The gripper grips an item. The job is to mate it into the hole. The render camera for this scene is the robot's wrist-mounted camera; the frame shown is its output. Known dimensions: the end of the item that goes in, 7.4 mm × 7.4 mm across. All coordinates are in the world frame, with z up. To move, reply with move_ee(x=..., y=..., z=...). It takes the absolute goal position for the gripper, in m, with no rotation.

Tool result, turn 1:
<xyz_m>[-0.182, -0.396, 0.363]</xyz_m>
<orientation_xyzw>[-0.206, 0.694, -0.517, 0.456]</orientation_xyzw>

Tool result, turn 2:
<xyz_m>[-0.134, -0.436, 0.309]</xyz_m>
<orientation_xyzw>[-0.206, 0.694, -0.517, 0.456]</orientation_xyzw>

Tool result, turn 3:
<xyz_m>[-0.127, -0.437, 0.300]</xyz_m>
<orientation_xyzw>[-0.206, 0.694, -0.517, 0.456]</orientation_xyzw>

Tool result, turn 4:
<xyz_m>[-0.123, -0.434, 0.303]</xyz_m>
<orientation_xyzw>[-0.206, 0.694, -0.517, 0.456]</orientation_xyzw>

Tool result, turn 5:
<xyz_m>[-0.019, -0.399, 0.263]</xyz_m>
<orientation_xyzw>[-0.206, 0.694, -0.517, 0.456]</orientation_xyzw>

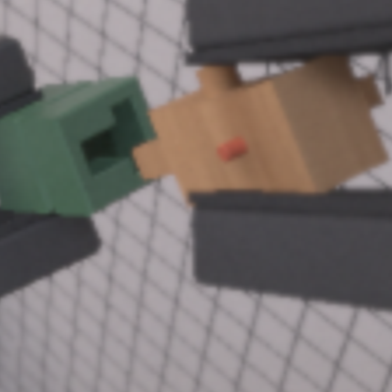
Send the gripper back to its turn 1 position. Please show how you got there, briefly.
Now at [-0.019, -0.399, 0.263]
Move by [-0.163, 0.003, 0.100]
x: -0.019 - 0.163 = -0.182
y: -0.399 + 0.003 = -0.396
z: 0.263 + 0.100 = 0.363
=> move_ee(x=-0.182, y=-0.396, z=0.363)
